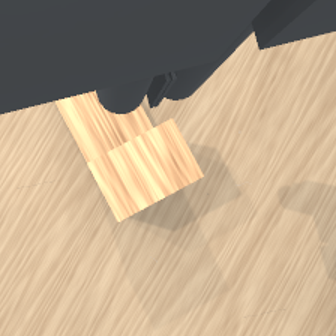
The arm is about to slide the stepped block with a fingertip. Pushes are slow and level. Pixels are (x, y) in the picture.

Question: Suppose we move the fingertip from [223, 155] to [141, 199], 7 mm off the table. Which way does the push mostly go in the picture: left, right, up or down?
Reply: left

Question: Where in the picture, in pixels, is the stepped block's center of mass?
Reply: [130, 158]

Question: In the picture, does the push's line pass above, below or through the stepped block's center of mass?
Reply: Below it

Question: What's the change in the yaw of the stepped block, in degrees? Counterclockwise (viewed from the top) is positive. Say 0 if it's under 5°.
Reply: -52
